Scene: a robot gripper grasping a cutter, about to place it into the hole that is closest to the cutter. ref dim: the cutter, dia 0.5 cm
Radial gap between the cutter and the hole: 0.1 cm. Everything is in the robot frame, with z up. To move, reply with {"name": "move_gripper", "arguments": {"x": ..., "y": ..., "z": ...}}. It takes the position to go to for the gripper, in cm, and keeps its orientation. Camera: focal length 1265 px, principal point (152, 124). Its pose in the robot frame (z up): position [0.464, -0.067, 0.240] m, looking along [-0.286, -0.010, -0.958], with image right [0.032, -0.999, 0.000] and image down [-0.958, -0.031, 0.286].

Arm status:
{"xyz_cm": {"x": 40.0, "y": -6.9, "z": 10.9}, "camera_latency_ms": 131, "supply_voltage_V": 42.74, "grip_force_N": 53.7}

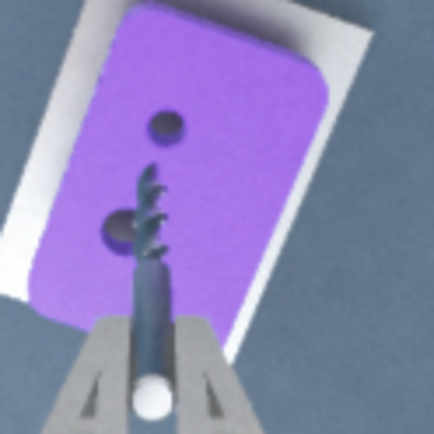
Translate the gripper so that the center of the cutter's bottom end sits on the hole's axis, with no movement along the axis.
{"name": "move_gripper", "arguments": {"x": 39.9, "y": -7.2, "z": 10.9}}
